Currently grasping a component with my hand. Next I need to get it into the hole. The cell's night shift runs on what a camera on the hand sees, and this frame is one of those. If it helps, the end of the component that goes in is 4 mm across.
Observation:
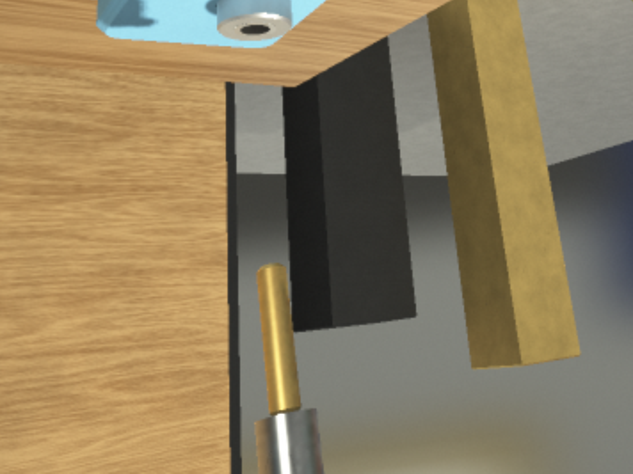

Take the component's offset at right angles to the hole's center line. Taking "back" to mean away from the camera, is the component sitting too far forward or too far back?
too far back
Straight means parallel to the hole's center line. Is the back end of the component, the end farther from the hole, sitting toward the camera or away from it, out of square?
Toward the camera
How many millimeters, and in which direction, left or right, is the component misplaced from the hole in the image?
1.1 mm, right
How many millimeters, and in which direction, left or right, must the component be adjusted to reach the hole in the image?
1.1 mm, left
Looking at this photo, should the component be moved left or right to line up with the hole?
It should be moved left.
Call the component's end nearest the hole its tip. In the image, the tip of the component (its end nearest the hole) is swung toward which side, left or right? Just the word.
left
